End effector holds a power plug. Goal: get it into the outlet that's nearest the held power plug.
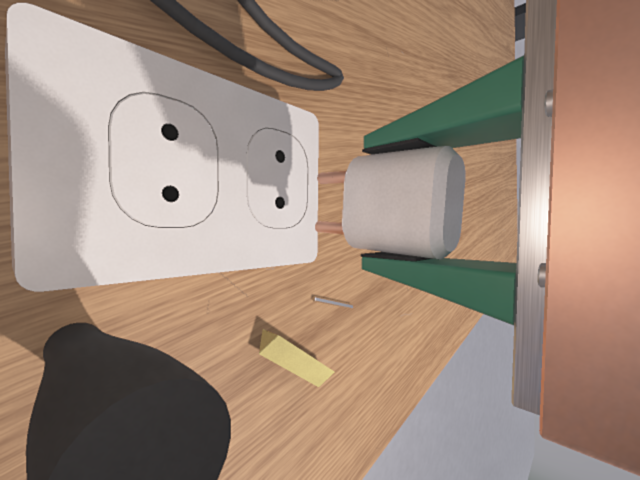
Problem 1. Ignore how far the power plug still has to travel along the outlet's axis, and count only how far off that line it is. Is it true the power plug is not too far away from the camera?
No

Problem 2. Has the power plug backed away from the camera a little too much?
Yes

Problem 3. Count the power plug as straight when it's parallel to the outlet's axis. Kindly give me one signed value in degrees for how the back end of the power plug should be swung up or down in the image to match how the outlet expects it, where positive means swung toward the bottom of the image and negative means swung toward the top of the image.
-3°

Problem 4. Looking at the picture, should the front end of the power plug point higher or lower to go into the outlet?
lower

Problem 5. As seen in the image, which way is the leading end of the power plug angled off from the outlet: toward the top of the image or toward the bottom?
top

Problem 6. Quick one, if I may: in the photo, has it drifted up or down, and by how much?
Down, 10.8 mm
